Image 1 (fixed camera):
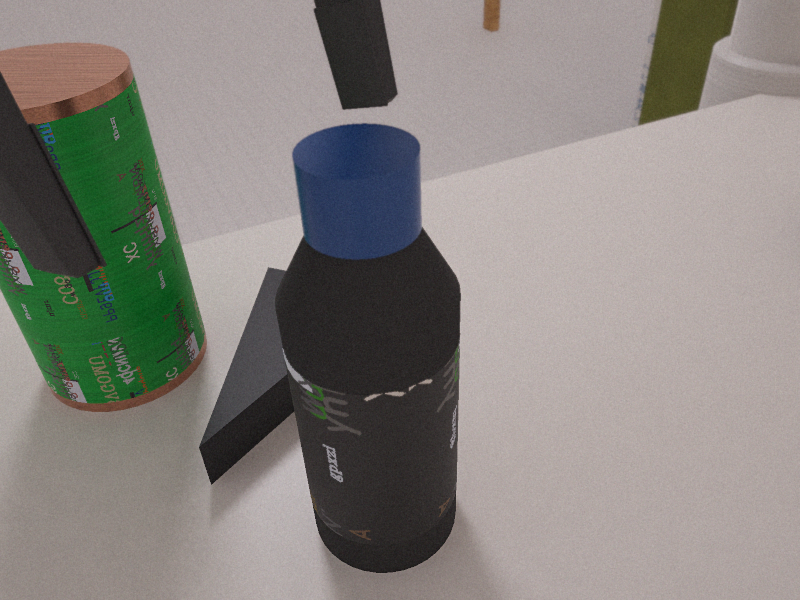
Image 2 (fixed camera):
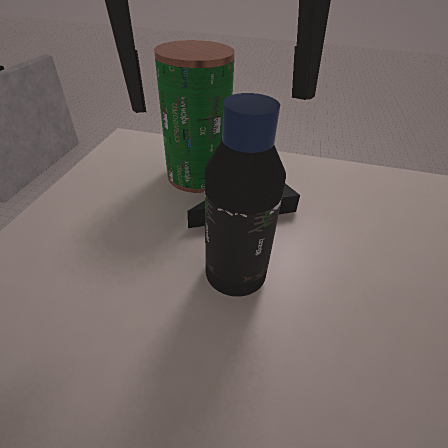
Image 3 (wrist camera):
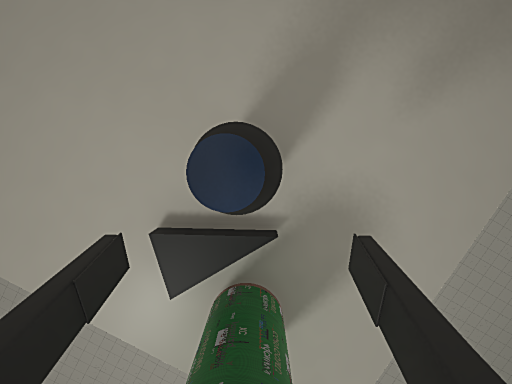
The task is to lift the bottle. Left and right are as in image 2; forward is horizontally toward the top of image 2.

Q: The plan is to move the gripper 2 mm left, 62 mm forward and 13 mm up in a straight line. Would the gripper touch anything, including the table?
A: No.
